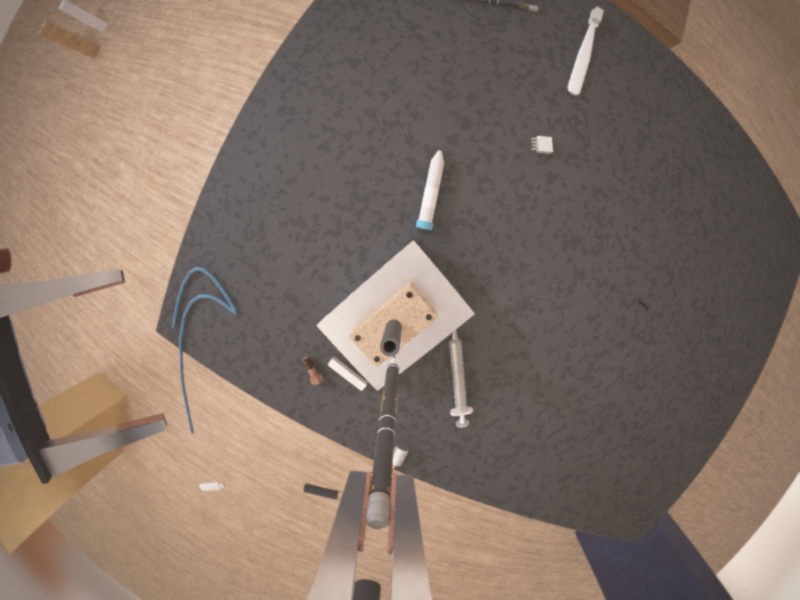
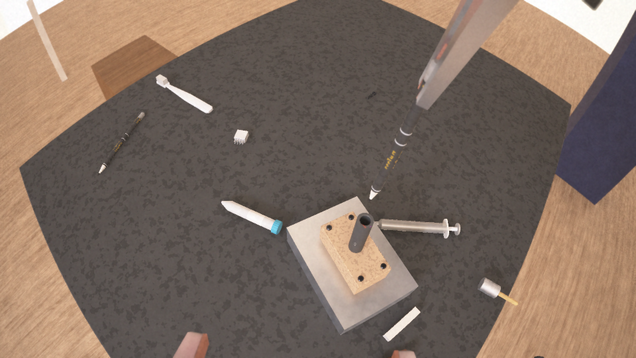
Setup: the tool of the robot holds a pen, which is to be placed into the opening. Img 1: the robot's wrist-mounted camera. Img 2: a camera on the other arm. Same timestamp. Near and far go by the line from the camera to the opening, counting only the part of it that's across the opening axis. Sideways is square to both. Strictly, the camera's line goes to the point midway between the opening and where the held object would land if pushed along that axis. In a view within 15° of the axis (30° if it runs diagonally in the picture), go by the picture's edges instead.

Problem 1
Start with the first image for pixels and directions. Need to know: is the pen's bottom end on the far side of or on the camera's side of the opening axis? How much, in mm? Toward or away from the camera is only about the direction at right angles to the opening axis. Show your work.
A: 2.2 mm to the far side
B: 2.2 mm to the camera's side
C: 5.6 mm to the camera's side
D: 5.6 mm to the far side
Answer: The first image: leading end at (394, 356), opening at (389, 347)
The second image: leading end at (369, 201), opening at (365, 220)
Let g be the gap along the axis, d the offset away from the first image's camera, and s the offset to the right in the first image
s ≈ 3.7 mm
In the first image it looks 4.7 mm out along the axis: 0.33 g + 0.94 d - 0.02 s = 4.7
In the second image it looks 13.7 mm out along the axis: 0.51 g + 0.86 s = 13.7
Solving: g = 20.6 mm, d = -2.2 mm
Final answer: B

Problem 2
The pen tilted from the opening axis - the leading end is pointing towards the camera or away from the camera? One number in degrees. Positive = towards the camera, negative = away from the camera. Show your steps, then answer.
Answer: Leading end at (394, 356)
50 mm back along its center line: (389, 401)
If it were straight, that would be at (388, 392)
The difference has a component of 8.7 px away from the camera
At about 1.88 px/mm, that's 8.7 / 1.88 = 4.6 mm
Its tail end leans asin(4.6 / 50) = 5° that way, so its leading end points towards the camera
Final answer: 5

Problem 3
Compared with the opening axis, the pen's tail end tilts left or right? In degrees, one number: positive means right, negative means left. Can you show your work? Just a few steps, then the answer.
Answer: Leading end at (394, 356)
50 mm back along its center line: (389, 401)
If it were straight, that would be at (388, 392)
The difference has a component of 2.4 px right
At about 2.14 px/mm, that's 2.4 / 2.14 = 1.1 mm
Its tail end leans asin(1.1 / 50) = 1° that way, so its leading end points left
Final answer: 1
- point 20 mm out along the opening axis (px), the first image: (387, 357)
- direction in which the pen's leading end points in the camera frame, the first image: [0.03, -0.28, 0.96]
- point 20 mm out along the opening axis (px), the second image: (370, 206)
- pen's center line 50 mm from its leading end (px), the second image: (391, 158)
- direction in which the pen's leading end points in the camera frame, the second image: [-0.15, 0.56, 0.81]
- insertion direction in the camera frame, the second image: [-0.05, 0.58, 0.81]
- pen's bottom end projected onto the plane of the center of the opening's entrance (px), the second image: (364, 215)
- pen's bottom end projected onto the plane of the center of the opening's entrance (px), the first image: (395, 345)
